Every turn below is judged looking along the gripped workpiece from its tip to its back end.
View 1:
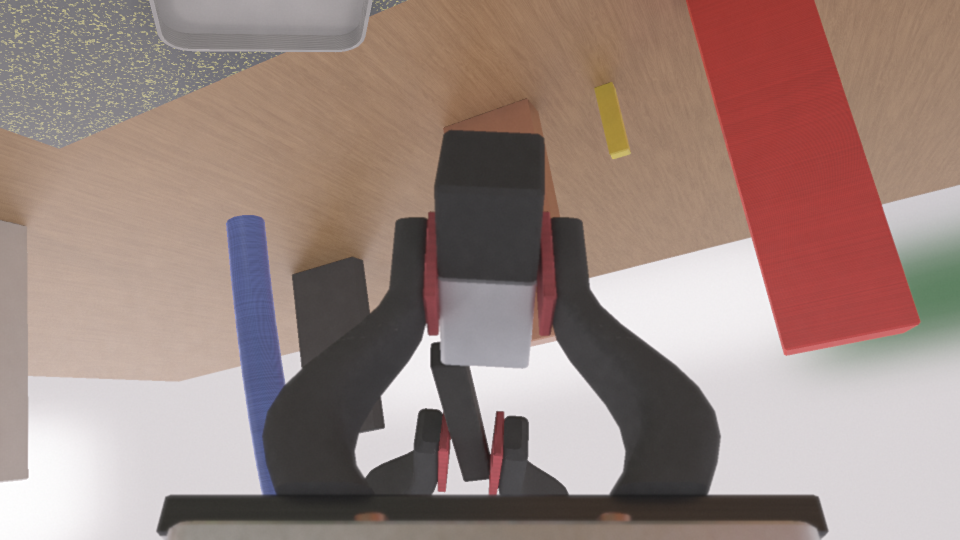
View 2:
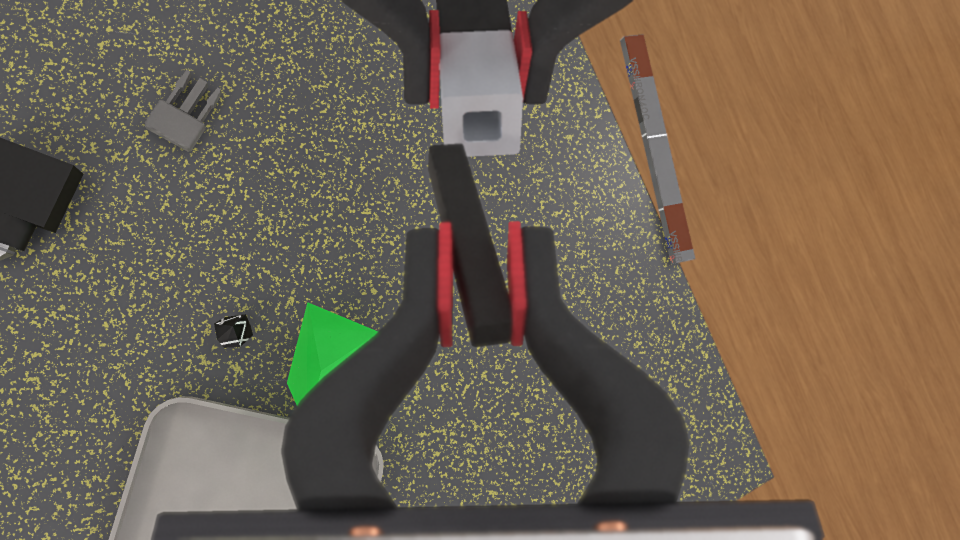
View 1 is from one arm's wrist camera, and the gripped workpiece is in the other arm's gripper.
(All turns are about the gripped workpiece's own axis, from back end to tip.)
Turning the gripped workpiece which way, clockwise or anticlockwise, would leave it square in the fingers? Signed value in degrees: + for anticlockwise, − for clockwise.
-6
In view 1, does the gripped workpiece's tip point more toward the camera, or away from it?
Toward
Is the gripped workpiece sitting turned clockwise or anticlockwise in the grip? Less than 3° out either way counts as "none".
Anticlockwise
